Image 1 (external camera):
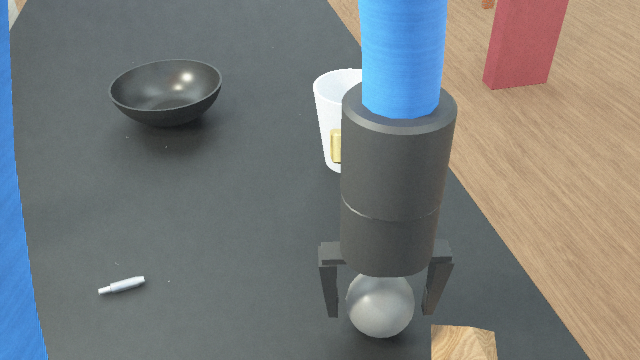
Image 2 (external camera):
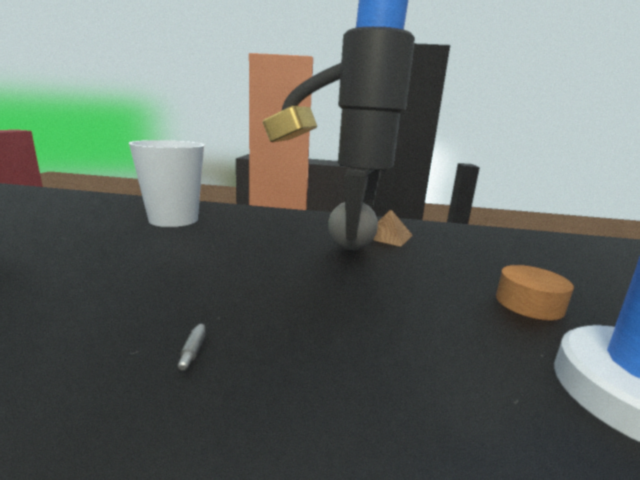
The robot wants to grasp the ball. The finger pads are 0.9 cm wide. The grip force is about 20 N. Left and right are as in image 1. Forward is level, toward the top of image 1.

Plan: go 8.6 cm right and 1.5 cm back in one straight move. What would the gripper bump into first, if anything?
The ball
